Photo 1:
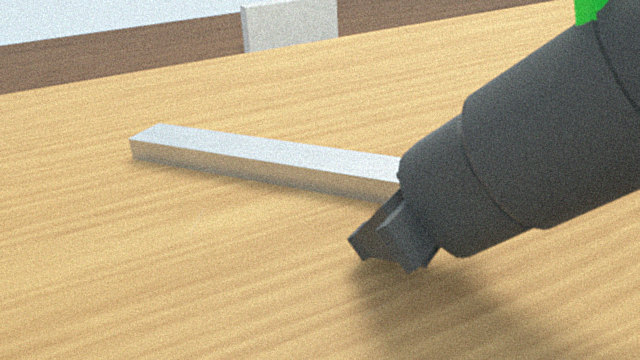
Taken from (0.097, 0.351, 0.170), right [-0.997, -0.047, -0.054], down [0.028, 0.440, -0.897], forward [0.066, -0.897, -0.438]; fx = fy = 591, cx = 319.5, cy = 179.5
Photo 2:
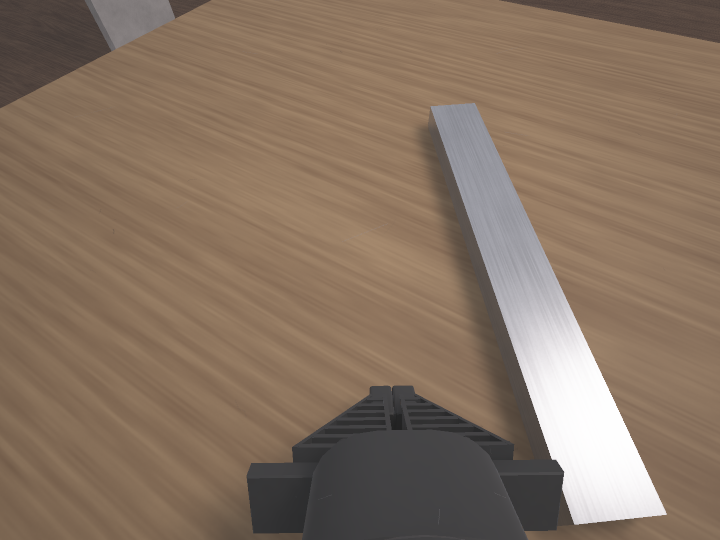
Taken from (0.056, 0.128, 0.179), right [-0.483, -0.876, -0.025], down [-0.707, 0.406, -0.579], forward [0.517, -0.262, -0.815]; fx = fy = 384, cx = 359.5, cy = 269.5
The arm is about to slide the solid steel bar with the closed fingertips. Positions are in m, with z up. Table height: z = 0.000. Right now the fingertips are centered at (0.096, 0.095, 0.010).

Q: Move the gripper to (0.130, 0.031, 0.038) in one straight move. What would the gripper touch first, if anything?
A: Nothing
